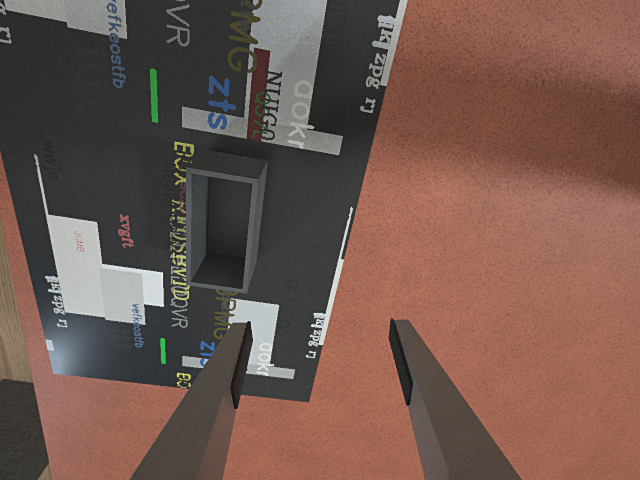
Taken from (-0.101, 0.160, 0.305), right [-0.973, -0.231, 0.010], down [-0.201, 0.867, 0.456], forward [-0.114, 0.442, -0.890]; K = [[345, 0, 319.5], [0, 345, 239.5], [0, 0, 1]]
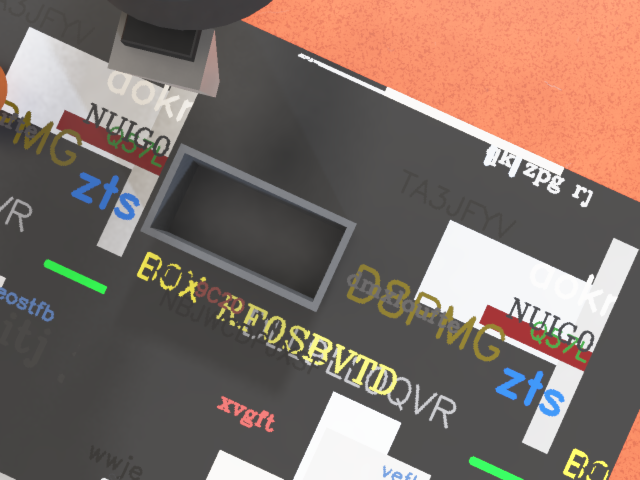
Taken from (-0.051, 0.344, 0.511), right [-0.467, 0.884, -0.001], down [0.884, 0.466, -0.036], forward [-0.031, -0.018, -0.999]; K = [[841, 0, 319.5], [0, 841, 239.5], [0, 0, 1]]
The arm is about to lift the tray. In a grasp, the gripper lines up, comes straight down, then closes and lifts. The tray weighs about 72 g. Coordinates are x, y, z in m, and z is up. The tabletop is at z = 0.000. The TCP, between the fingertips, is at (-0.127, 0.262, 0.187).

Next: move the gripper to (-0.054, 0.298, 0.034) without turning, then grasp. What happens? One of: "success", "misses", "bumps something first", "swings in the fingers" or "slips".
success

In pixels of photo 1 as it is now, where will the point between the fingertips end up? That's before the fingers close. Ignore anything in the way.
(226, 224)

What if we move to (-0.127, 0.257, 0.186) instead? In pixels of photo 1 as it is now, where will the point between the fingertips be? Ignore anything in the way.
(323, 320)

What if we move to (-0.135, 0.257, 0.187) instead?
(340, 324)

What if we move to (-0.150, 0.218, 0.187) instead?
(403, 256)
